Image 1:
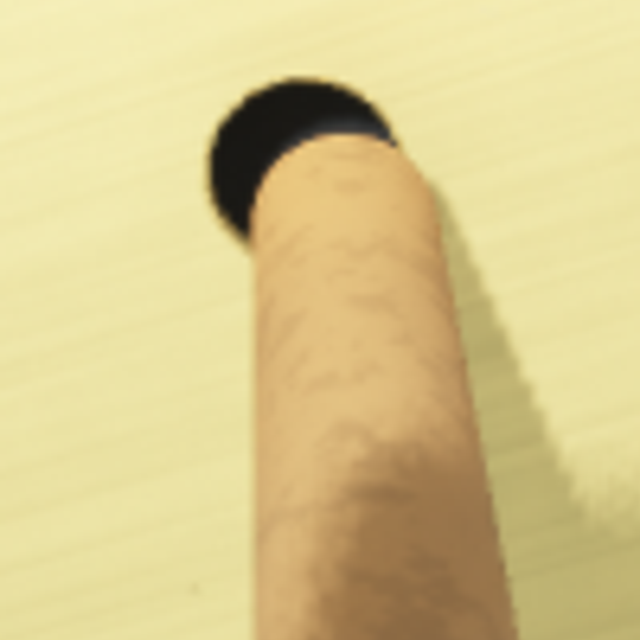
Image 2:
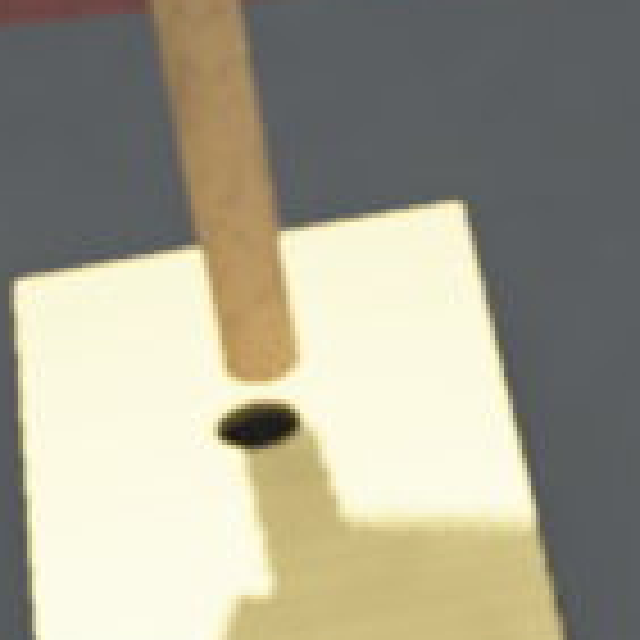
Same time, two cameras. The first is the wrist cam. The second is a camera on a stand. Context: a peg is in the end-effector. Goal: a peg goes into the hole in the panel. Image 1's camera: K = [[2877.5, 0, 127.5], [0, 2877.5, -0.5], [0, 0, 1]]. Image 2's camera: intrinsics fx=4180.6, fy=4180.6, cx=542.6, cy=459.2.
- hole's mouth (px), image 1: [304, 175]
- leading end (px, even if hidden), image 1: [344, 219]
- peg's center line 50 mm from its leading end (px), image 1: [372, 513]
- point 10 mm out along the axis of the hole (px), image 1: [304, 216]
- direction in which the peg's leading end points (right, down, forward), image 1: [0.04, -0.25, 0.97]
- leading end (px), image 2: [263, 366]
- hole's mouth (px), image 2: [257, 423]
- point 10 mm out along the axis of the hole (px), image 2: [247, 374]
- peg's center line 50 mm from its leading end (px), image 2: [214, 108]
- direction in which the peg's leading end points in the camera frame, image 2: [0.11, 0.80, 0.59]
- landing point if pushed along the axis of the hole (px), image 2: [274, 422]
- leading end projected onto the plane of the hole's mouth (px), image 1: [342, 172]
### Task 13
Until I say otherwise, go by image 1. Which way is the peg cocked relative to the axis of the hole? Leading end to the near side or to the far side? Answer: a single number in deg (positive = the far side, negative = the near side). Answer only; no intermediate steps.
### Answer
-1
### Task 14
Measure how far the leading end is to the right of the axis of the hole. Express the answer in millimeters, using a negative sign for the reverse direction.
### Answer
+3
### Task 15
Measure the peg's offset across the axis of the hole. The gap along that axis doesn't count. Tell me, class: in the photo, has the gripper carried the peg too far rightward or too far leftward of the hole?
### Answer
It has carried it too far rightward.
